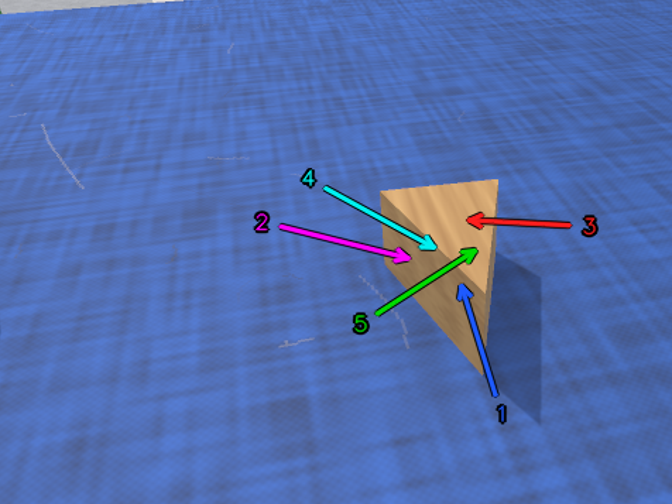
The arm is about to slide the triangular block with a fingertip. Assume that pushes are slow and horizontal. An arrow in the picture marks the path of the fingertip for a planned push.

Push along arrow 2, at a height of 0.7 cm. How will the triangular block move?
It slides, and turns clockwise by about 20° (seen from above).
